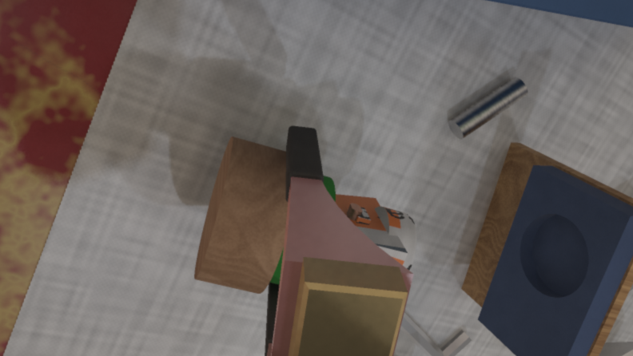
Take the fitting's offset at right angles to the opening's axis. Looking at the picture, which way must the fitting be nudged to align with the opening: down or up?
Down

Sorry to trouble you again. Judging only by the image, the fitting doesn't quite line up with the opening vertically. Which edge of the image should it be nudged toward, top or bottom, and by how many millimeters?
Bottom, 3.0 mm

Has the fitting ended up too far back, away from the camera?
Yes

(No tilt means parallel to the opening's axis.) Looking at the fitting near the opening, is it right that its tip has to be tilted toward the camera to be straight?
No

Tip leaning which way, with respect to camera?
Toward the camera.

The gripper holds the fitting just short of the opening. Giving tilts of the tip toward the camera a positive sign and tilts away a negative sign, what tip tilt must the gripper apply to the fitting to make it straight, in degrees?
-10°

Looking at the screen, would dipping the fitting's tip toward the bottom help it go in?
No
